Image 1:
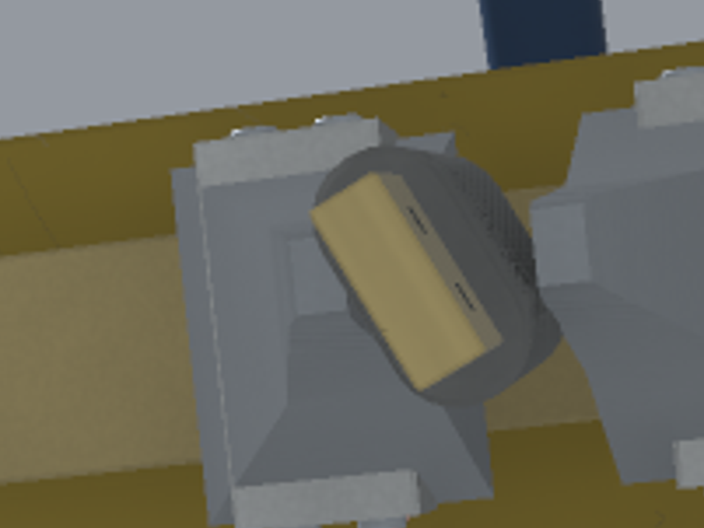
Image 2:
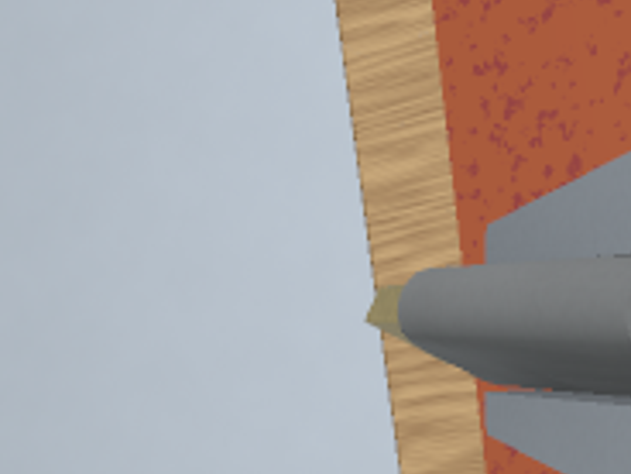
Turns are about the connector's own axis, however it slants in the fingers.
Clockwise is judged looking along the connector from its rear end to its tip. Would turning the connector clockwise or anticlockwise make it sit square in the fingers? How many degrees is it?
anticlockwise, 25°
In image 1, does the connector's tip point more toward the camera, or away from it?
toward
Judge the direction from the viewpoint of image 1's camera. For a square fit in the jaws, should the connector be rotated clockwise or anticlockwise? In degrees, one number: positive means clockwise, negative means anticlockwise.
25
